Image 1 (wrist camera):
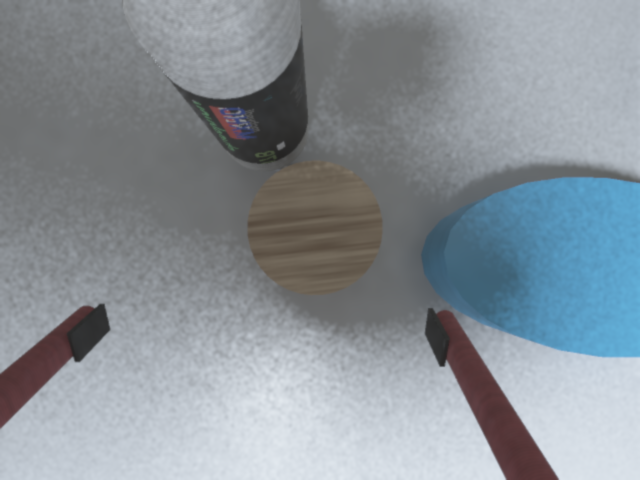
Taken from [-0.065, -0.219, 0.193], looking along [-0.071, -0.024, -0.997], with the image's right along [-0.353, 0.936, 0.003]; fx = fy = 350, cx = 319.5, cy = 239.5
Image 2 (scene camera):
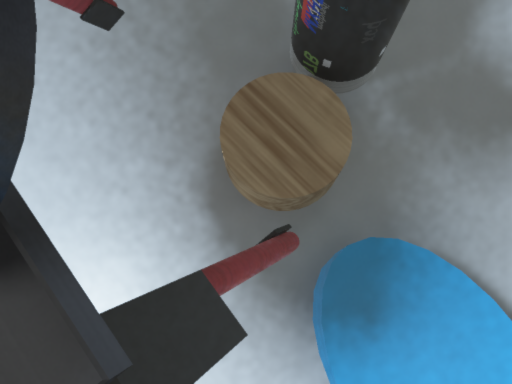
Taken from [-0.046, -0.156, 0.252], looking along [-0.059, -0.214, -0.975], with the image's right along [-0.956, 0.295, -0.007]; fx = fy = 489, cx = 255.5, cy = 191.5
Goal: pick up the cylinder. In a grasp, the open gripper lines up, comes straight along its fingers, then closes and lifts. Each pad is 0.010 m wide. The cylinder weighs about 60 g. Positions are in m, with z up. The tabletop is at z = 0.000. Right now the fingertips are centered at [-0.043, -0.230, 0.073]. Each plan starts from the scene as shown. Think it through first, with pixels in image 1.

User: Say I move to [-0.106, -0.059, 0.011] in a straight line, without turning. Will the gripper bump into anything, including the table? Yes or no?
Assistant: Path of the gripper's tip: [267, 318] to [635, 302]
Height above the table: 0.073 m to 0.011 m
After 0.108 m, a finger hits the oval plastic block at [632, 318].
Answer: Yes

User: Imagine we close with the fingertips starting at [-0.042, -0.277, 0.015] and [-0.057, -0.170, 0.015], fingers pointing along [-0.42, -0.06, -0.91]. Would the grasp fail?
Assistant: Open fingertips: [196, 270] and [405, 316]
Their height above the table: 0.015 m
Way in: clear.
The fingers overlap it by 0.008 m from their tips.
They only catch its edge, so the first finger pushes it aside.
Answer: Yes.
